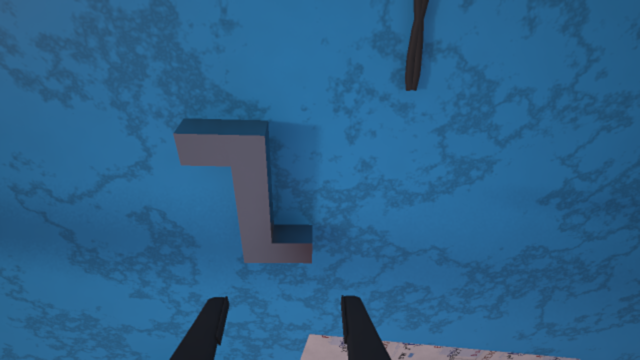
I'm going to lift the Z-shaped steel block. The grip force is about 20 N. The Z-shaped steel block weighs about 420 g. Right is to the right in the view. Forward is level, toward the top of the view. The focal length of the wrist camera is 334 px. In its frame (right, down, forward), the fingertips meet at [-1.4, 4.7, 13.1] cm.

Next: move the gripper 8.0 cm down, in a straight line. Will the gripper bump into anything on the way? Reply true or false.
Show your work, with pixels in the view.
Path of the gripper's tip: [285, 299] to [293, 179]
Height above the table: 9.3 cm to 1.2 cm
After 7.6 cm, a finger hits the Z-shaped steel block at [254, 188].
Answer: true

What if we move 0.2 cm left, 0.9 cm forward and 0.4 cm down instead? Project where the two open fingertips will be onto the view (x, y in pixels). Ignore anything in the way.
[221, 276] and [335, 275]
